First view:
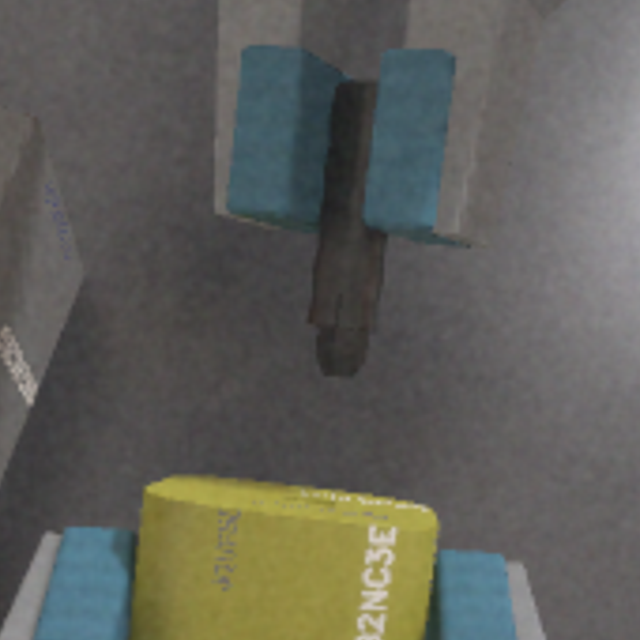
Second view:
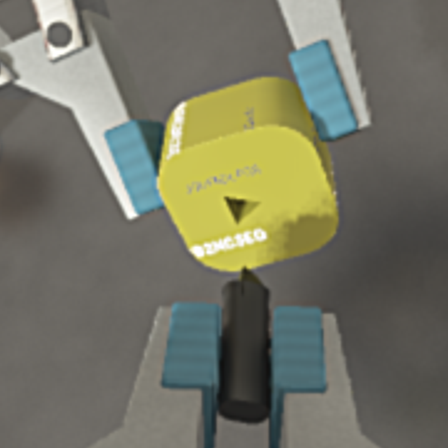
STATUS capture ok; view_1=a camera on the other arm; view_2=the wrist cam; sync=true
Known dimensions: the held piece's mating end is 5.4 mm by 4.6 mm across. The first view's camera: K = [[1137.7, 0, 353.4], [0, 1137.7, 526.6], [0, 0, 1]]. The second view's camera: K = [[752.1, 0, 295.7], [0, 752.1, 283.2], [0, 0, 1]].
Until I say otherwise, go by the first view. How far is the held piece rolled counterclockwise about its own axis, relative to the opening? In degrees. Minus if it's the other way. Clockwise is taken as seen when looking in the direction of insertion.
-38

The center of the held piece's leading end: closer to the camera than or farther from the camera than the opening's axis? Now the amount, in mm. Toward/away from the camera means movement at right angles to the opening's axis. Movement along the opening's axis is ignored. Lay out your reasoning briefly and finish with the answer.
The first view: tip at (335, 376), opening at (316, 501)
The second view: tip at (246, 273), opening at (240, 208)
Let g be the gap along the axis, d the offset away from the first view's camera, and s the offset to the right in the first view
s ≈ 0.4 mm
In the first view it looks 12.6 mm out along the axis: 0.99 g + 0.1 d = 12.6
In the second view it looks 10.5 mm out along the axis: 0.61 g + 0.72 d + 0.33 s = 10.5
Solving: g = 12.3 mm, d = 4.0 mm
=> Farther, 4.0 mm

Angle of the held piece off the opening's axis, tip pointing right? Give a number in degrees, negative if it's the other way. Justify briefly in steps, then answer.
Tip at (335, 376)
20 mm back along its center line: (360, 173)
If it were straight, that would be at (360, 173)
The difference has a component of 0.0 px left
At about 10.18 px/mm, that's 0.0 / 10.18 = 0.0 mm
Its tail end leans asin(0.0 / 20) = 0° that way
=> 0

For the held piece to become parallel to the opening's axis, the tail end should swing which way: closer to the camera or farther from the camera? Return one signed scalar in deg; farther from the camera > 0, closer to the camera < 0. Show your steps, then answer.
Tip at (335, 376)
20 mm back along its center line: (360, 173)
If it were straight, that would be at (360, 173)
The difference has a component of 0.0 px closer to the camera
At about 1.9 px/mm, that's 0.0 / 1.9 = 0.0 mm
Its tail end leans asin(0.0 / 20) = 0° that way
=> 0

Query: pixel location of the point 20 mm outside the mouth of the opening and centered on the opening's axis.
(341, 295)

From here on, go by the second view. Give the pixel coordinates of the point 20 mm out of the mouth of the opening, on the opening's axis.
(238, 288)

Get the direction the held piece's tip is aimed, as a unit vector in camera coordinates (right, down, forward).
[-0.04, -0.68, 0.73]

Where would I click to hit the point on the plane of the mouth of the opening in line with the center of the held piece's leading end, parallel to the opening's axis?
(247, 225)

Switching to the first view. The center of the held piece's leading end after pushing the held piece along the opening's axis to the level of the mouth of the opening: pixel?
(320, 497)

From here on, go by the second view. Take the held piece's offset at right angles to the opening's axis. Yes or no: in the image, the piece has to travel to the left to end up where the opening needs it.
Yes

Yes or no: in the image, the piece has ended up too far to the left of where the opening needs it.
No
